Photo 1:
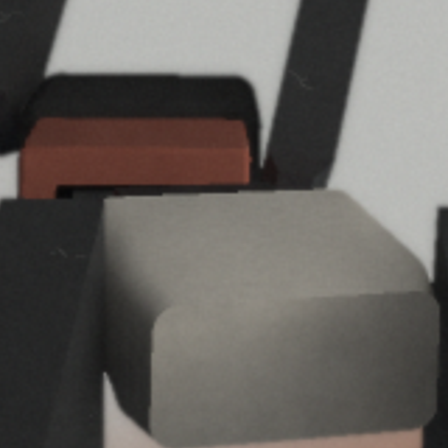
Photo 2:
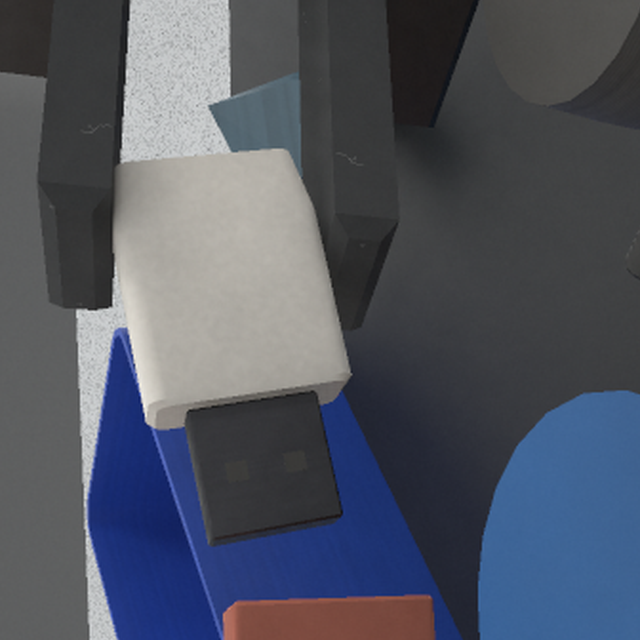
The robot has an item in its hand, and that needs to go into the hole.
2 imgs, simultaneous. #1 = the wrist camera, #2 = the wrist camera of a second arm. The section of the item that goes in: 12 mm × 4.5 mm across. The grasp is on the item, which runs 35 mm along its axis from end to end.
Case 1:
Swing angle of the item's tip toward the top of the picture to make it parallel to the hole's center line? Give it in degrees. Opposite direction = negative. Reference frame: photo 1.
-1
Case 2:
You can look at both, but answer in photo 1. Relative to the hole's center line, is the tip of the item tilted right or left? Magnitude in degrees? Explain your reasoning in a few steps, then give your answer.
Tip at (192, 213)
30 mm back along its center line: (279, 341)
If it were straight, that would be at (190, 336)
The difference has a component of 89.3 px right
At about 17.45 px/mm, that's 89.3 / 17.45 = 5.1 mm
Its rear end leans asin(5.1 / 30) = 10° that way, so its tip points left
Answer: 10° left
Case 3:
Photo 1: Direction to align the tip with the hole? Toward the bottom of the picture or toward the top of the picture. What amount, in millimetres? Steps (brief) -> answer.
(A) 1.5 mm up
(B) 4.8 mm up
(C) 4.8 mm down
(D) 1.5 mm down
Tip at (192, 213), hole at (134, 214)
Gap along the axis ≈ 6.4 mm
Pushed straight in, it lands at (193, 194)
Its miss has a component of 18.4 px toward the top of the picture
Scale that way ≈ 12.49 px/mm
Offset = 18.4 / 12.49 = 1.5 mm
Answer: D
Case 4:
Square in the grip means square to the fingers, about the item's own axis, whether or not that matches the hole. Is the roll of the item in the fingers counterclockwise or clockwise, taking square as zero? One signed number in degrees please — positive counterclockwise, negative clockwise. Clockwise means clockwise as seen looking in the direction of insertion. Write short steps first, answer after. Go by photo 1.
Across its tip, its midline runs from (112, 216) to (270, 210)
Square in the fingers, that would run from (112, 216) to (270, 210)
So it's rolled about 0°
Answer: 0
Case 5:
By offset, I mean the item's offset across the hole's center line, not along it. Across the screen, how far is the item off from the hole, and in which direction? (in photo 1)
4.6 mm to the right
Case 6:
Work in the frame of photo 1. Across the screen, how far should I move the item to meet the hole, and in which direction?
4.6 mm to the left
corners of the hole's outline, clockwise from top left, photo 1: (55, 184), (213, 184), (211, 244), (54, 244)
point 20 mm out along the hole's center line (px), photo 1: (122, 284)
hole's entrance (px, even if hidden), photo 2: (325, 602)
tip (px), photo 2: (276, 531)
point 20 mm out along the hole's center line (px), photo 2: (318, 392)
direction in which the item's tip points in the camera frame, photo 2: [0.22, 0.97, -0.13]
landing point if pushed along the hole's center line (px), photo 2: (278, 602)
